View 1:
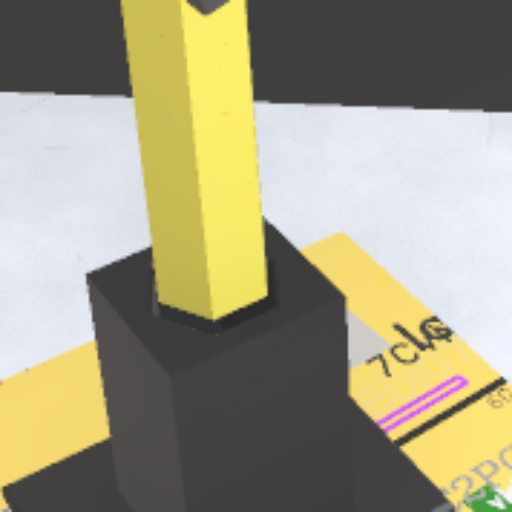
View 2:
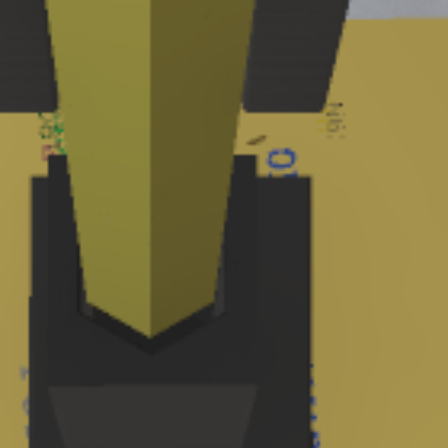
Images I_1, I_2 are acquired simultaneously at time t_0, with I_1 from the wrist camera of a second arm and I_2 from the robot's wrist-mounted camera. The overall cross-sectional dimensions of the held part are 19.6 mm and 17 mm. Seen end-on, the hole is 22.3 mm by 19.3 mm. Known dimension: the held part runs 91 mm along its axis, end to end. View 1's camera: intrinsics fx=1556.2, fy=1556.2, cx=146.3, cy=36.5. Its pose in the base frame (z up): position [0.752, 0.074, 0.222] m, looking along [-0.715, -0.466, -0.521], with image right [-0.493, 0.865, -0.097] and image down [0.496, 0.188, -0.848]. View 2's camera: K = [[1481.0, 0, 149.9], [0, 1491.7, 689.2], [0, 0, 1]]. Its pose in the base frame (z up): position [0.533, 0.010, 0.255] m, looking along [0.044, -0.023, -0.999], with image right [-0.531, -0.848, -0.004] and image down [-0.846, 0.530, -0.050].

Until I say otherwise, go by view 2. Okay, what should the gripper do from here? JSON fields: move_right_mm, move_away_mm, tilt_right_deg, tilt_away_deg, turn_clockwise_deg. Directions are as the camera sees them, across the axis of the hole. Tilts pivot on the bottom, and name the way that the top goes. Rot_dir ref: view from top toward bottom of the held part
{"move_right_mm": 0.3, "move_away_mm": -0.1, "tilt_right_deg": 0, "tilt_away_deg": 0, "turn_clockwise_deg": 0}
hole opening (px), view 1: (213, 284)
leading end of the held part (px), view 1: (212, 278)
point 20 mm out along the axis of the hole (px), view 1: (203, 184)
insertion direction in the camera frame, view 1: [0.10, 0.85, 0.52]
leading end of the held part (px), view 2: (150, 265)
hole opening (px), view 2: (152, 269)
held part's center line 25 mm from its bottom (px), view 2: (150, 193)
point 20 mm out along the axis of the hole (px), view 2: (152, 214)
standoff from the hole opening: 1.6 mm
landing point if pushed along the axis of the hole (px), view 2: (150, 269)
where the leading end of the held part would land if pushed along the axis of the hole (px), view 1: (213, 286)
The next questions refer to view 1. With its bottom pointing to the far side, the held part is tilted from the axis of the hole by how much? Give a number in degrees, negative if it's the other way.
0
